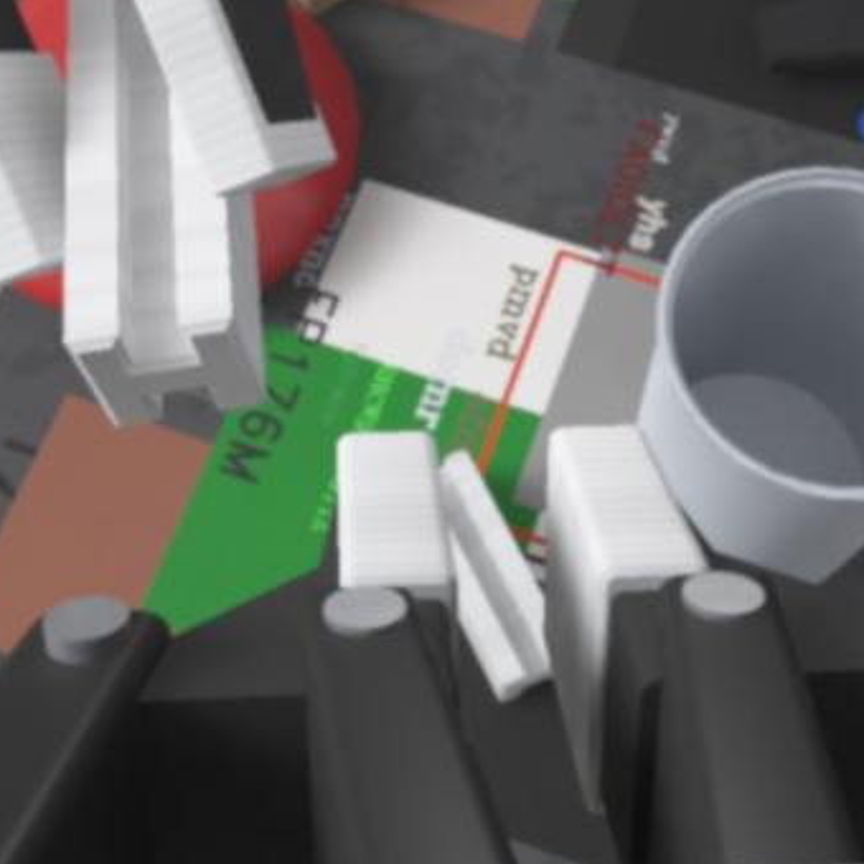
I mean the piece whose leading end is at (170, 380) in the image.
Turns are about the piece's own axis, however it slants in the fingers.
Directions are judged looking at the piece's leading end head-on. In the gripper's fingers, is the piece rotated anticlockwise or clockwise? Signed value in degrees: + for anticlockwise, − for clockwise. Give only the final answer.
-18.0
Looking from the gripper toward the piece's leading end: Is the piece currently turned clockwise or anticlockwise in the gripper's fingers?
Anticlockwise
